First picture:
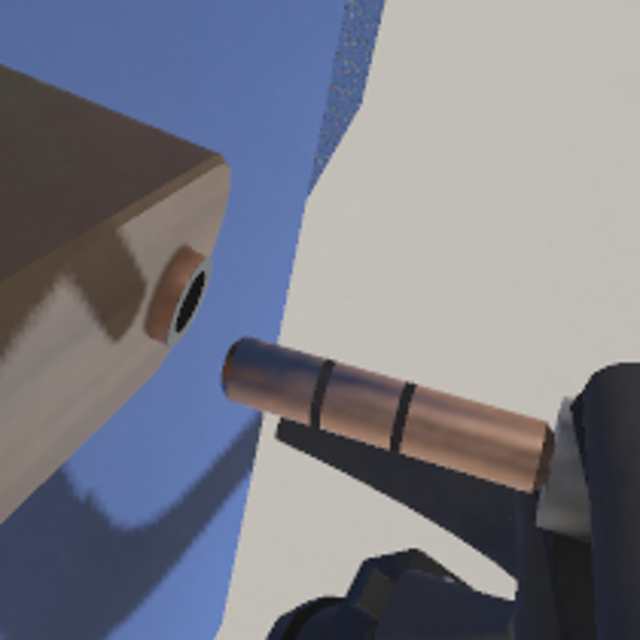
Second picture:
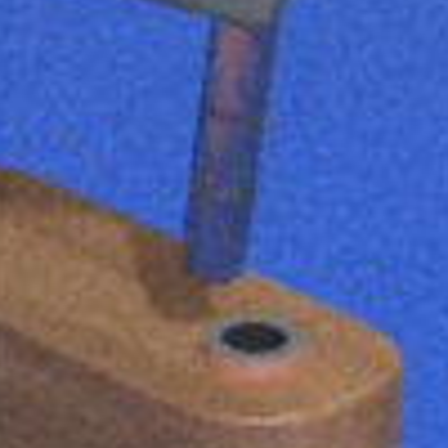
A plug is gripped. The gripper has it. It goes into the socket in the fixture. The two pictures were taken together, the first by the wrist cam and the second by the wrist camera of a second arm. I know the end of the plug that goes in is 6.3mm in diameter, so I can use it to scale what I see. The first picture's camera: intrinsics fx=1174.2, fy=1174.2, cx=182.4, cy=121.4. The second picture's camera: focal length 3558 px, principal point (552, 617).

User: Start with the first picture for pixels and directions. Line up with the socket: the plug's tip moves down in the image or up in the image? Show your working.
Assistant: Tip at (228, 365), socket at (190, 302)
Gap along the axis ≈ 6.4 mm
Pushed straight in, it lands at (169, 338)
Its miss has a component of 41.2 px down in the image
Scale that way ≈ 10.31 px/mm
Offset = 41.2 / 10.31 = 4.0 mm
Answer: up
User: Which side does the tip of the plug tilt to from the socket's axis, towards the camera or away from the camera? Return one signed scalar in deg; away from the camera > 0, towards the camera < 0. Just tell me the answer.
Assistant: 3
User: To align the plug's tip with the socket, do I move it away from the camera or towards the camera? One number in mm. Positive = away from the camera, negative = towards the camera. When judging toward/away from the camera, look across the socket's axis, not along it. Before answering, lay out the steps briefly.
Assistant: The first picture: tip at (228, 365), socket at (190, 302)
The second picture: tip at (209, 276), socket at (254, 338)
Let g be the gap along the axis, d the offset away from the first picture's camera, and s the offset downward in the first picture
s ≈ 4.0 mm
In the first picture it looks 5.8 mm out along the axis: 0.98 g + 0.21 d = 5.8
In the second picture it looks 5.8 mm out along the axis: 0.89 g - 0.43 d - 0.16 s = 5.8
Solving: g = 6.3 mm, d = -1.9 mm
Answer: 1.9
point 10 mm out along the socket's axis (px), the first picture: (282, 343)
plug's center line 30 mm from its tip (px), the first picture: (549, 460)
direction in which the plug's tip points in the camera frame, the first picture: [-0.93, -0.21, 0.31]
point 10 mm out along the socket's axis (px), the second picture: (256, 245)
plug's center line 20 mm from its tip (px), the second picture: (237, 78)
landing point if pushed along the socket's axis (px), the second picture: (208, 335)
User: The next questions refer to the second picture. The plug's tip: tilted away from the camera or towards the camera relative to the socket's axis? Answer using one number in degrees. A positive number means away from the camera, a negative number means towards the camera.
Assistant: -6
